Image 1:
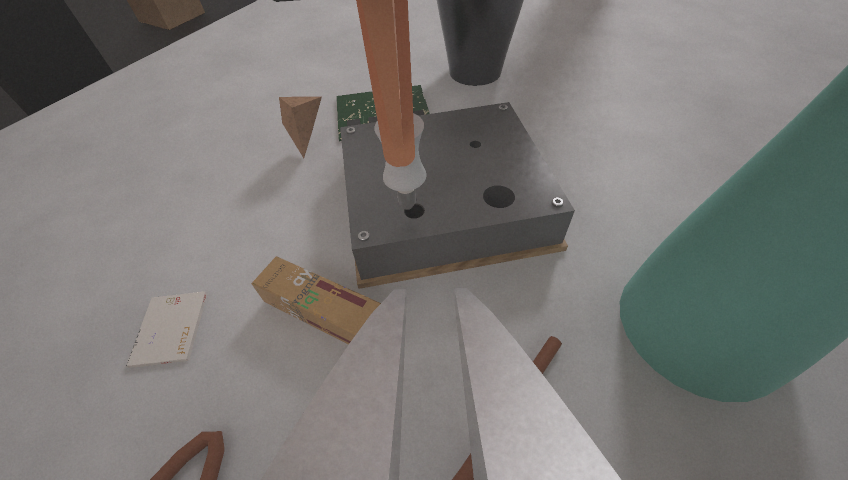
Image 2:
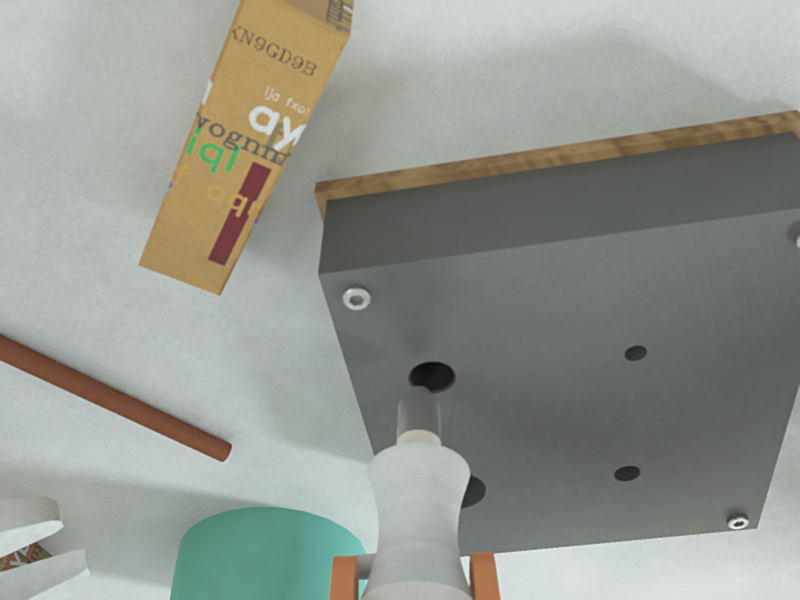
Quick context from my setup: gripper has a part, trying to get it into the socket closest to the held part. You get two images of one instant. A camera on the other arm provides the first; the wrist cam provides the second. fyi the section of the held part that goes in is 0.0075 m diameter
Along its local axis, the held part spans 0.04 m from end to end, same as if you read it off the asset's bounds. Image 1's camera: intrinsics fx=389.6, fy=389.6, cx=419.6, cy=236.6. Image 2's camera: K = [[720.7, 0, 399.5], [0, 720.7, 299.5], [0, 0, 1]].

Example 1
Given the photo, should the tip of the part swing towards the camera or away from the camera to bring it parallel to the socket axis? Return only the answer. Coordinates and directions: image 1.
towards

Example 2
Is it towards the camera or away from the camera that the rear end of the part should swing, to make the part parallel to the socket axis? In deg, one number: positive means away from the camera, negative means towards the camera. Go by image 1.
+2

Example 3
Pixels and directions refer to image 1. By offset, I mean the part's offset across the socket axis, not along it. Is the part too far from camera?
No

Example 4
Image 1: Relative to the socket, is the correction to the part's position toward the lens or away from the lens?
Away from the lens
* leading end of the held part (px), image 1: (407, 206)
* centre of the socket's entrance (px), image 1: (414, 210)
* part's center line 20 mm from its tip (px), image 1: (404, 170)
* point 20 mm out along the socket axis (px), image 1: (411, 176)
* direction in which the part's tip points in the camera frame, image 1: [0.05, 0.60, 0.80]
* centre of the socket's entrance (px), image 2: (432, 377)
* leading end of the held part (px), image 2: (419, 393)
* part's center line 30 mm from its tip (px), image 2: (417, 543)
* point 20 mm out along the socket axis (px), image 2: (437, 465)
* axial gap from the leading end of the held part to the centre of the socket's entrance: 5.9 mm
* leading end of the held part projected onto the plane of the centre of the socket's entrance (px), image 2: (418, 369)
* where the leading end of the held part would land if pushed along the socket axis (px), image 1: (408, 215)

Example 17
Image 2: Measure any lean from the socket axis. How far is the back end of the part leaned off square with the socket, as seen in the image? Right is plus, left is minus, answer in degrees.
-2°

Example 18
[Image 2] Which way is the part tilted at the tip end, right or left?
Right
